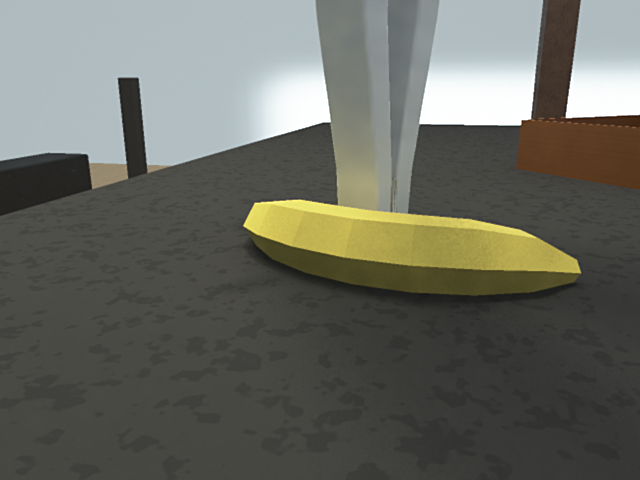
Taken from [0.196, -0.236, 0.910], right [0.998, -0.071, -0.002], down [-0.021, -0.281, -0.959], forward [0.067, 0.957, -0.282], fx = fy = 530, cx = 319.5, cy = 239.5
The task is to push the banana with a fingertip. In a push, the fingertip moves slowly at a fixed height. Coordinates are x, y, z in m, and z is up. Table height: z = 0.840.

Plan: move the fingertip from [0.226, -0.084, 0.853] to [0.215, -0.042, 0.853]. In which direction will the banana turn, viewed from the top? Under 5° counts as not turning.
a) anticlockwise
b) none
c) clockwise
c
